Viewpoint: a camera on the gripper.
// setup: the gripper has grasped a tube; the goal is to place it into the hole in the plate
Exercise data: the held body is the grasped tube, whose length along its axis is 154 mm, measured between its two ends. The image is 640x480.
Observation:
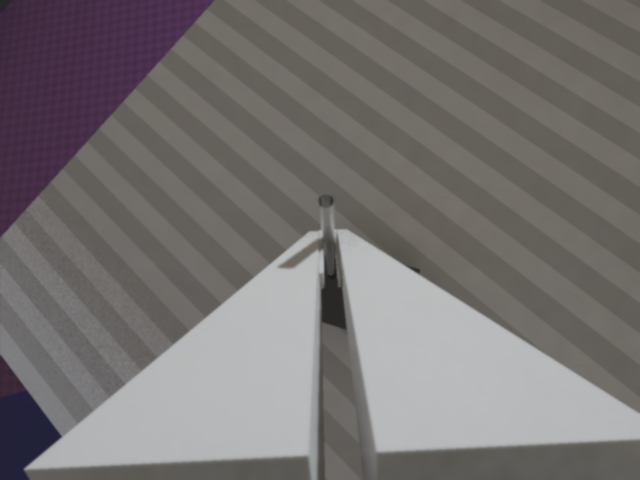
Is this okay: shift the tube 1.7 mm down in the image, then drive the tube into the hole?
No. Swing the tube's tail end 6 degrees left and 3 degrees down in the image, pivoting on its tip. Then make that move, and guide it straight in.
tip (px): (330, 272)
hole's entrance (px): (332, 275)
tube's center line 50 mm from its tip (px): (329, 261)
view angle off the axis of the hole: 7 degrees
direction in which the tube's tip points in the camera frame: [0.04, 0.21, 0.98]
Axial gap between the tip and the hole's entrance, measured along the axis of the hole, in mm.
Unclear from nearly end-on: roughly 0 to 19 mm. A side view would help.
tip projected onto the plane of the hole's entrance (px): (331, 272)
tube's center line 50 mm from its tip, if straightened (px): (319, 266)
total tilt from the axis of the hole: 7 degrees
